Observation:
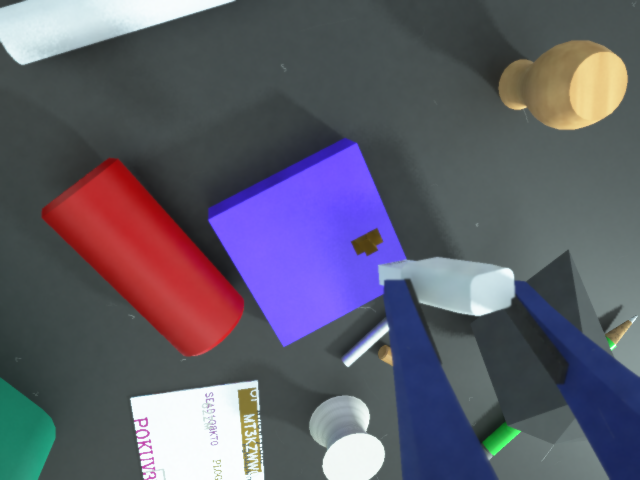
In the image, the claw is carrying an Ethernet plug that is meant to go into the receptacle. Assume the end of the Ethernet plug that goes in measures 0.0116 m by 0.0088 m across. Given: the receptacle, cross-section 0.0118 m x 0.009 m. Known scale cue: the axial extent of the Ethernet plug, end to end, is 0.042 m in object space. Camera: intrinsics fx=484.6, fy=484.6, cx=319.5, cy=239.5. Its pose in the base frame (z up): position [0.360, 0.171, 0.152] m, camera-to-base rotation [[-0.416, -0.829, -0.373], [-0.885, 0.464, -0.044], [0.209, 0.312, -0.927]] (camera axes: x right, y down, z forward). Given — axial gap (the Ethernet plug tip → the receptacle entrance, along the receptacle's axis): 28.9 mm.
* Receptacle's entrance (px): (367, 241)
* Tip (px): (392, 271)
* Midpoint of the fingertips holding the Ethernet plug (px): (452, 286)
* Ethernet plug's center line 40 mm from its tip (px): (486, 290)
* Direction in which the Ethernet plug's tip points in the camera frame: [-0.49, -0.07, 0.87]
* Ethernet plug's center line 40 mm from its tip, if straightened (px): (445, 329)
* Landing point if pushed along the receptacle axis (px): (366, 244)
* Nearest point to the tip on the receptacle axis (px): (393, 268)
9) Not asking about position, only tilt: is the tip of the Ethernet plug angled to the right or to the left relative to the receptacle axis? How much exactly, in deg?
Left, 18°
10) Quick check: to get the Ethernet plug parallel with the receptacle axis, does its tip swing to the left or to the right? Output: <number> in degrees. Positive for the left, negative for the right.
-18
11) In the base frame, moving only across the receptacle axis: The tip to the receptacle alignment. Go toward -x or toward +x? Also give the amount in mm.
+x, 1 mm
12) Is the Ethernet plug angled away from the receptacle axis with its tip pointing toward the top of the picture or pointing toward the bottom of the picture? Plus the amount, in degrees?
Down, 12°
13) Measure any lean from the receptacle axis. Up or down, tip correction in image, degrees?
Up 12°
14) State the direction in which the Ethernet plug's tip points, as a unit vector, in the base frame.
[-0.06, 0.37, -0.93]
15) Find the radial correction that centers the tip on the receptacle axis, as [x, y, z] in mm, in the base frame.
[0.8, -0.6, 0.0]
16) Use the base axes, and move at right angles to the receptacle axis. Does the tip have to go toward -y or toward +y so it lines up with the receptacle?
-y
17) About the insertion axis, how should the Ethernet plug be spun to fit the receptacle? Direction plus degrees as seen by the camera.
CCW 25°
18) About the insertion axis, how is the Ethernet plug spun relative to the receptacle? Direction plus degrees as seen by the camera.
CW 25°
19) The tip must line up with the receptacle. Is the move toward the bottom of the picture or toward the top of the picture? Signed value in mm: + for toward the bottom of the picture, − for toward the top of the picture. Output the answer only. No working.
-1
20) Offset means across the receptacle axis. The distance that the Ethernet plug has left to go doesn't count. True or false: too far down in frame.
True
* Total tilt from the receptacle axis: 22°
